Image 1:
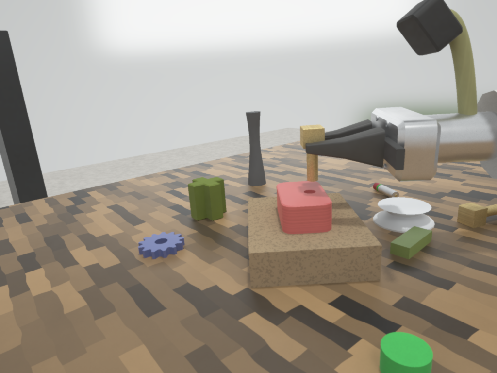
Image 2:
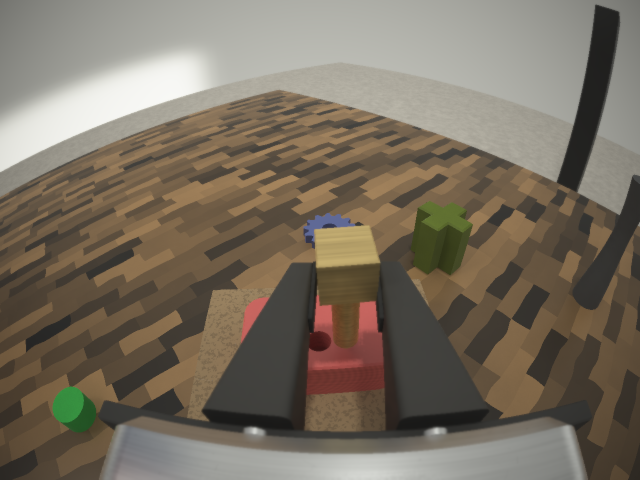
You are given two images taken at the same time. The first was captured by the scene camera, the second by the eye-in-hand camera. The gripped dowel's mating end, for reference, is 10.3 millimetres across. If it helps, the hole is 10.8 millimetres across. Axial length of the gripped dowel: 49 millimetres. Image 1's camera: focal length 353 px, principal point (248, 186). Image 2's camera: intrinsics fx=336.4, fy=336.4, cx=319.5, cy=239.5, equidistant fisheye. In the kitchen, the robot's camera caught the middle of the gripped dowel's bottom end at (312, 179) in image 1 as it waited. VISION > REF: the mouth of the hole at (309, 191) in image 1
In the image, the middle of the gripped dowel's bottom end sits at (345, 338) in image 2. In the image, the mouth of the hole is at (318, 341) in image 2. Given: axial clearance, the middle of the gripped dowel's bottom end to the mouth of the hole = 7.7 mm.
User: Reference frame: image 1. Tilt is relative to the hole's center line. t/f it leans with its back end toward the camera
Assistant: true
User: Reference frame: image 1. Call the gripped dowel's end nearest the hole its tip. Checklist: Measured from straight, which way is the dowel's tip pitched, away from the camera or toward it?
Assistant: The tip is pitched 2° away from the camera.
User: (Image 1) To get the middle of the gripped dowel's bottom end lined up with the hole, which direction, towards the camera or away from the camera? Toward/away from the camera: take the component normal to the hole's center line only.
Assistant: Towards
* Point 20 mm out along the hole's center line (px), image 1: (309, 170)
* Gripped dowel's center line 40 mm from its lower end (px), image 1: (312, 137)
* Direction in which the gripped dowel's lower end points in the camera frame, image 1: [0.07, 0.95, 0.32]
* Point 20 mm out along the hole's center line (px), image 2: (317, 312)
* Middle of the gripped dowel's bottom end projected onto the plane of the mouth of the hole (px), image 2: (345, 348)
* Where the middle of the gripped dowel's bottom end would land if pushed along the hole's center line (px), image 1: (312, 187)
